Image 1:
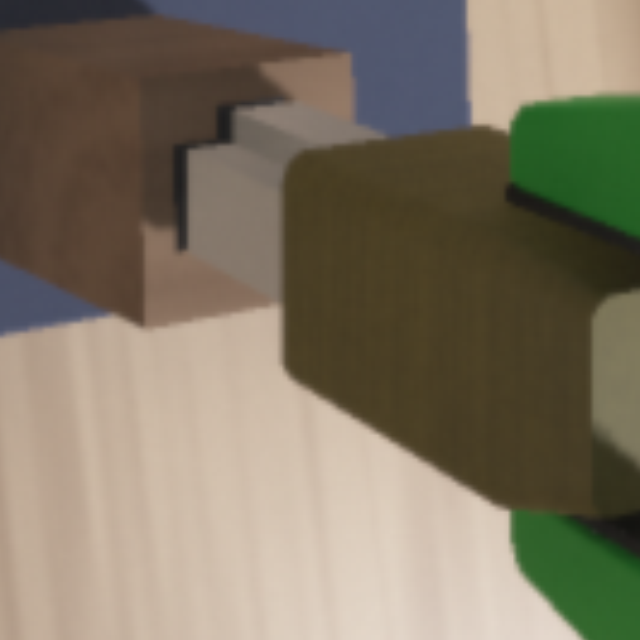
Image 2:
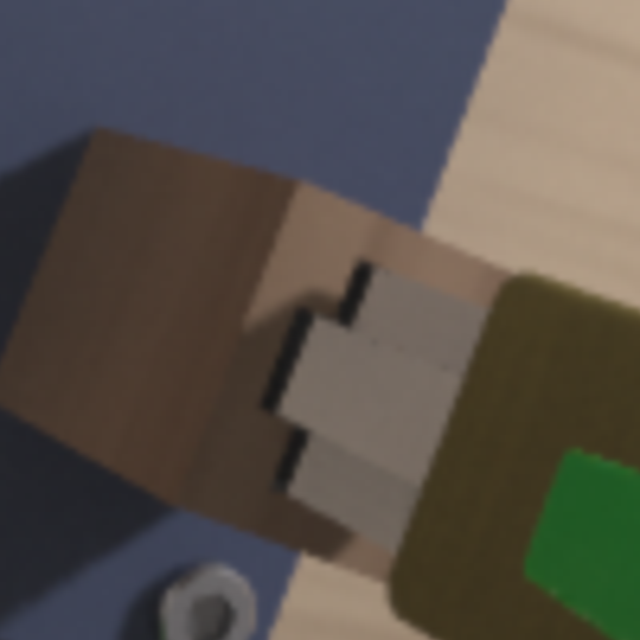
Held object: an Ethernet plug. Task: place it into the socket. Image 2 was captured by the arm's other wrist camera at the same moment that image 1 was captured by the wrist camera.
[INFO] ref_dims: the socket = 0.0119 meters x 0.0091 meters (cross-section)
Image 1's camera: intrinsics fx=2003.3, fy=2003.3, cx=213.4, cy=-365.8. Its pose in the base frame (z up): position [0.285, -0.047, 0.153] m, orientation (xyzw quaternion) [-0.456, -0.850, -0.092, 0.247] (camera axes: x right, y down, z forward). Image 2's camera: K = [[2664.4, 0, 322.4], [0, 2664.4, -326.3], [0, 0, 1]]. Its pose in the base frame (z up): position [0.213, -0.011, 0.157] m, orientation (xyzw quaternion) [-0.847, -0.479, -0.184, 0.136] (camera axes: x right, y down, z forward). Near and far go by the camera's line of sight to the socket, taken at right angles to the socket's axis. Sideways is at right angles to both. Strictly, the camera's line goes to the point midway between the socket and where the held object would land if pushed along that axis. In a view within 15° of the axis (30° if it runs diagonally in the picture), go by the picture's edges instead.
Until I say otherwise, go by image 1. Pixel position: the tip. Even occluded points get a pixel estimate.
(263, 188)

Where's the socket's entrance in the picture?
(252, 186)

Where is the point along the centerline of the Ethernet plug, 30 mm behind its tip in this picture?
(550, 322)

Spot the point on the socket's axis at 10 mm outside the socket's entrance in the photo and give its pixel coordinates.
(335, 213)

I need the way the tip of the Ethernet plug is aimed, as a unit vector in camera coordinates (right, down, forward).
[-0.48, 0.00, 0.88]

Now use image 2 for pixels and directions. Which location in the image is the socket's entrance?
(371, 394)

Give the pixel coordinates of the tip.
(382, 398)

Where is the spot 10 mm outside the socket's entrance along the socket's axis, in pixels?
(469, 434)

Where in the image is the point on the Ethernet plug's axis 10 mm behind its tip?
(491, 449)

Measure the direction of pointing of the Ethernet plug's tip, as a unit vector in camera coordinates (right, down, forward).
[-0.48, 0.00, 0.88]

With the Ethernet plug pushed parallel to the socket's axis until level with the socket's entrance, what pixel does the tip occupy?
(368, 393)

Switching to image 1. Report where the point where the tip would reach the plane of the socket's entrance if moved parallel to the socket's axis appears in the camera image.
(252, 184)

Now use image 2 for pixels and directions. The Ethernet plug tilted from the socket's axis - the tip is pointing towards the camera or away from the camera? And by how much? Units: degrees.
Towards, 3.7°

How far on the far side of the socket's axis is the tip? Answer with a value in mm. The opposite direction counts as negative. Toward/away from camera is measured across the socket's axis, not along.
0
